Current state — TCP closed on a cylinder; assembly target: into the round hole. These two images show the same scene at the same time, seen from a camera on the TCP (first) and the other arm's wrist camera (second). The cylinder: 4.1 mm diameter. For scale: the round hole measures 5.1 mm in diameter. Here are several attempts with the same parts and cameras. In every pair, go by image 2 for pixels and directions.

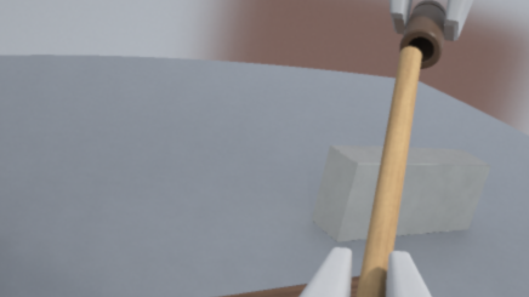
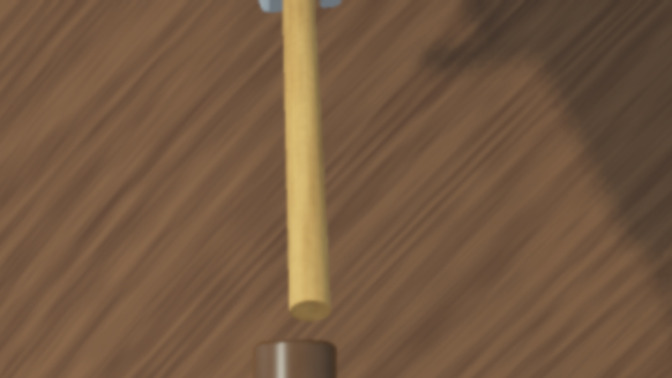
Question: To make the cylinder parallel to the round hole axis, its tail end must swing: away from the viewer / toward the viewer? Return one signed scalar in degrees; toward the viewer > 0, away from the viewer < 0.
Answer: 21.8
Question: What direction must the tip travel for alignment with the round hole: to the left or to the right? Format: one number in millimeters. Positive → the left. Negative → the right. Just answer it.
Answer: 2
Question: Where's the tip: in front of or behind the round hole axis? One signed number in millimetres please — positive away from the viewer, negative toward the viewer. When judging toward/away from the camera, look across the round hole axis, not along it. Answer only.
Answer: 0
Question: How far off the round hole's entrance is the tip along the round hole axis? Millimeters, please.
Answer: 3 mm

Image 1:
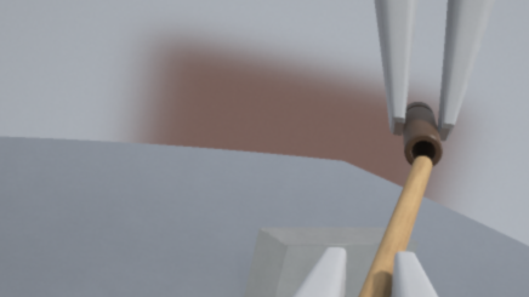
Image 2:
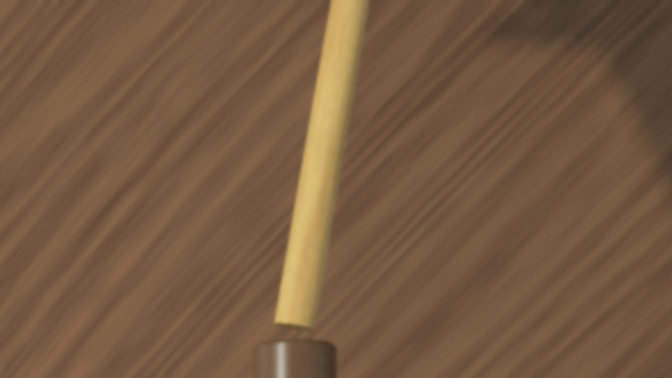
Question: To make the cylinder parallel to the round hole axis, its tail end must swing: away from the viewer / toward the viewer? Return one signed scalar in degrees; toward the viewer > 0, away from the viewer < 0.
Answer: 0.3
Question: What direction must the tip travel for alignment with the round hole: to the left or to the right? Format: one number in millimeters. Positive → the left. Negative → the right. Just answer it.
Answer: 0
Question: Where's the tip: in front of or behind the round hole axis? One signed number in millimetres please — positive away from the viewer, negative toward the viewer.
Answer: 2
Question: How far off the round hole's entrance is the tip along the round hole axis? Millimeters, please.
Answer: 2 mm

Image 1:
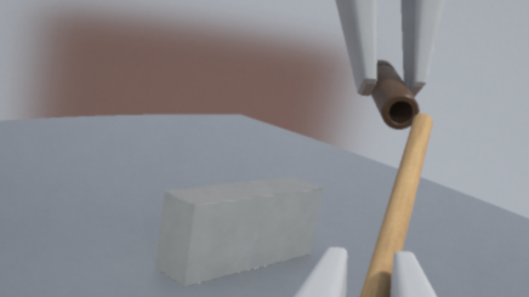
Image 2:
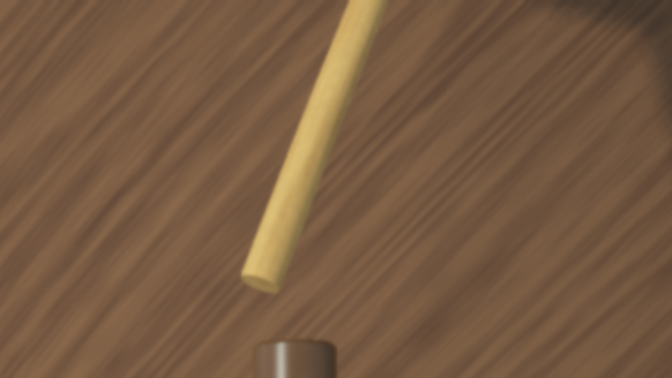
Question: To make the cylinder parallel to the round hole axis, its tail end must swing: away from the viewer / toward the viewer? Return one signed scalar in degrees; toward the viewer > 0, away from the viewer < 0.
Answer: 7.8
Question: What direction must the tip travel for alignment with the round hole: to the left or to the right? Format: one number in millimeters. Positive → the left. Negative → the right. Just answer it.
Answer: -3
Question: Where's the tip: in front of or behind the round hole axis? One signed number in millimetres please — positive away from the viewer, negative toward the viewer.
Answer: 0
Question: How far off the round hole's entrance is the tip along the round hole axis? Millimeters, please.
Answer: 6 mm

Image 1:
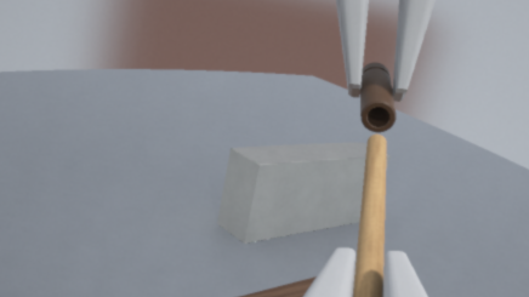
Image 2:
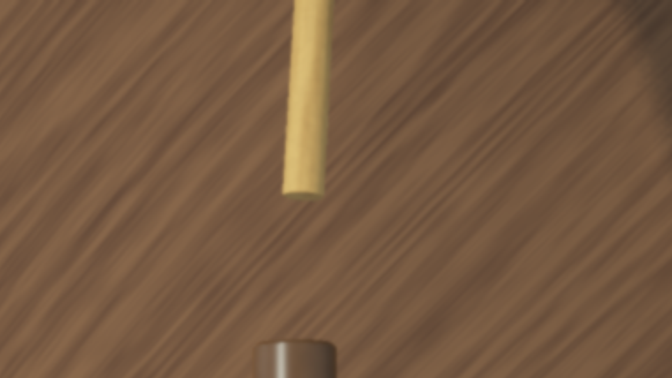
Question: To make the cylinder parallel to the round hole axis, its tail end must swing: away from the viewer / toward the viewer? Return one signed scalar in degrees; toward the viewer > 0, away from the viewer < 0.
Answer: -3.2
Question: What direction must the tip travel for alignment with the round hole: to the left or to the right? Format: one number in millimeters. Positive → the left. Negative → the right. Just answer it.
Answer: 1
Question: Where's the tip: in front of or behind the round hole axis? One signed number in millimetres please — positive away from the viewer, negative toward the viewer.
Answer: -1
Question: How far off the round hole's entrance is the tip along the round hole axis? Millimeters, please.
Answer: 15 mm
